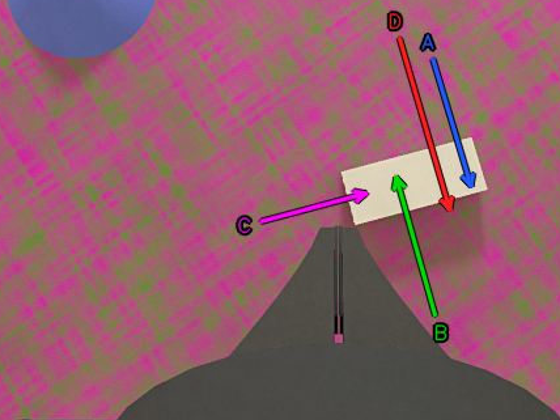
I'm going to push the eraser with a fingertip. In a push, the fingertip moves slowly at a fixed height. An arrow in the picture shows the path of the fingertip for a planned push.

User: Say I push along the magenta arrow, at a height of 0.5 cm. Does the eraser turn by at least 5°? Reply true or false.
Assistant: false
